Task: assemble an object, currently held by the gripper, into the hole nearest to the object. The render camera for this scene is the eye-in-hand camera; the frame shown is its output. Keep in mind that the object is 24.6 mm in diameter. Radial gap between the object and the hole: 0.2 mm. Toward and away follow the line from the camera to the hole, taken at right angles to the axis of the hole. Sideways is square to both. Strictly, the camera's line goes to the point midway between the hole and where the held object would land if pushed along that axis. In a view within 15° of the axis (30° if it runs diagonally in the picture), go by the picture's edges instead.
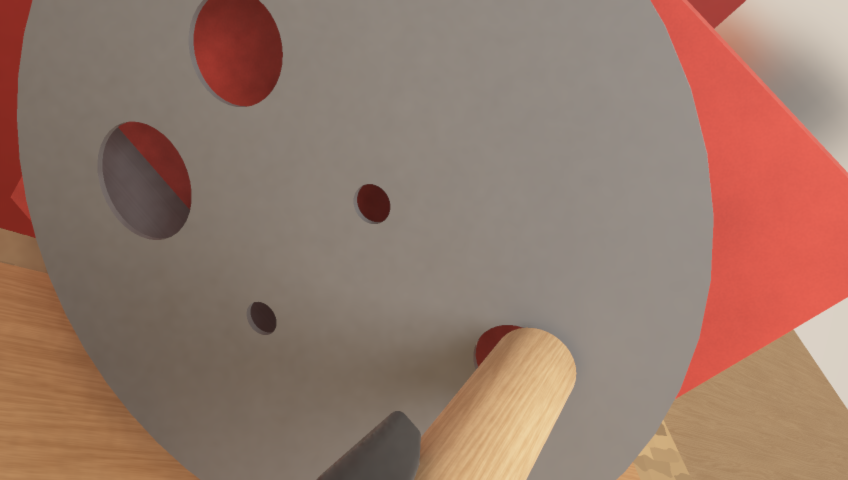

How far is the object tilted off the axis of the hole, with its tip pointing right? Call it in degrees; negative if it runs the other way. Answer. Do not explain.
+2

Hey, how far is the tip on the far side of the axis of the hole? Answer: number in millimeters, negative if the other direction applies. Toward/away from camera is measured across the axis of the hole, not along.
-3.9

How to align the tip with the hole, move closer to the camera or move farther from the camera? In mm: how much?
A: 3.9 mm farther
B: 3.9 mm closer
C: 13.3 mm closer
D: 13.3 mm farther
A
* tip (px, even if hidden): [535, 365]
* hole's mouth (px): [513, 363]
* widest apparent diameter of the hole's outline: 86 px
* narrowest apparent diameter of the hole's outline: 71 px
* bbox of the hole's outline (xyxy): [473, 324, 554, 401]
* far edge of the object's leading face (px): [519, 392]
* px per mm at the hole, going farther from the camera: 2.9
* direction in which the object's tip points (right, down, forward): [0.43, -0.27, 0.86]

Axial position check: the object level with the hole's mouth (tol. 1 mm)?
yes
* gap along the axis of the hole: 0.6 mm
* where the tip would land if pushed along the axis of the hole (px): [535, 364]
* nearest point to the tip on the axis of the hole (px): [512, 364]
